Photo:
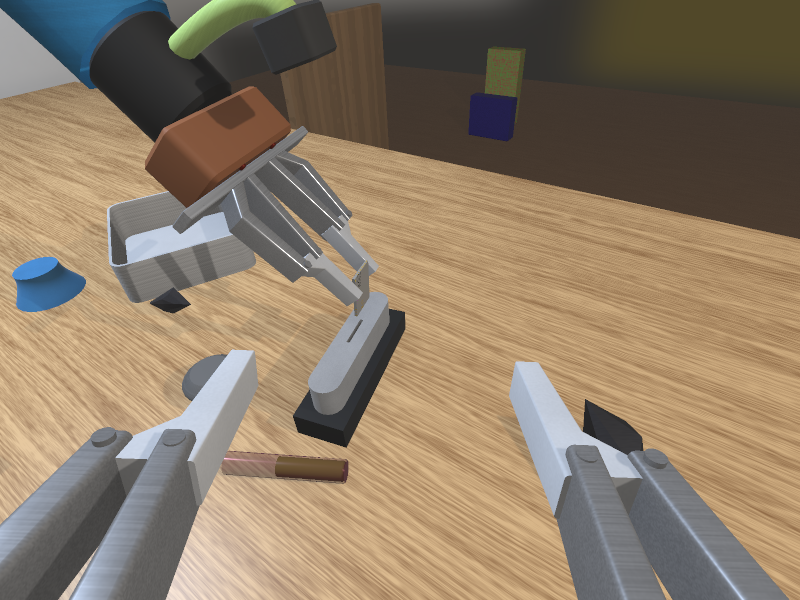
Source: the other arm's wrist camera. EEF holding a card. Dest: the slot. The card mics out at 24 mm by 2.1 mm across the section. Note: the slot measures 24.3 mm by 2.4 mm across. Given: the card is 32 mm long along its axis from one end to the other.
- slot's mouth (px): x=355, y=330
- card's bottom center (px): x=362, y=306
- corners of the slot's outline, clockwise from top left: x=360, y=319, x=363, y=320, x=349, y=342, x=346, y=341
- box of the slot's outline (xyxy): [346, 319, 363, 342]
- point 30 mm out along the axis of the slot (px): x=350, y=298
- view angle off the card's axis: 52°
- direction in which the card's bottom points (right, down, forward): [0.00, 0.80, 0.61]
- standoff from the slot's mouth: 10.1 mm
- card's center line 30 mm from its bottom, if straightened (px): x=358, y=272
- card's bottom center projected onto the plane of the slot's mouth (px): x=363, y=316

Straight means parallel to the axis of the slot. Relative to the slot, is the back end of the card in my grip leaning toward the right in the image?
Yes

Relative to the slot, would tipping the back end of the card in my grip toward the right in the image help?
No

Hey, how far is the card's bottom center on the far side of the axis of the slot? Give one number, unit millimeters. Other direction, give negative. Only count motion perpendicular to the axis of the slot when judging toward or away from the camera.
+13.6

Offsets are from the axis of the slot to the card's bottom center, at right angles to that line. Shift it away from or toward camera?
Toward

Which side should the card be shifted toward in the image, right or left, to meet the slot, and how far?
Left, 7.5 mm
